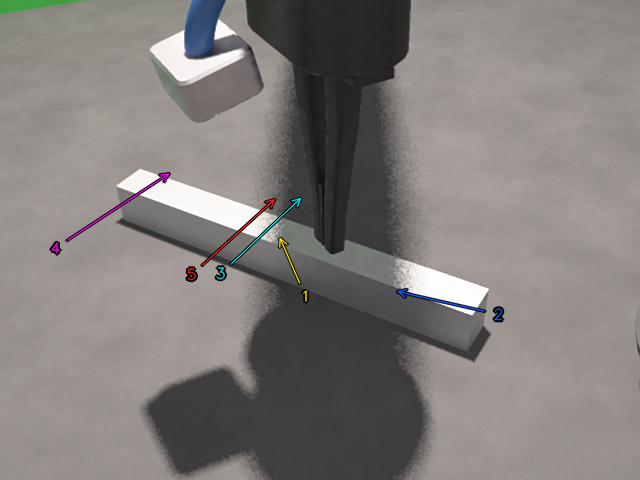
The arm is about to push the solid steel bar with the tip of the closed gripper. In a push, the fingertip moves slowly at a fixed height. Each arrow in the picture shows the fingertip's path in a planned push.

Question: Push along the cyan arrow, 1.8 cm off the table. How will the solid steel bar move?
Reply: It slides, and turns clockwise by about 30° (seen from above).
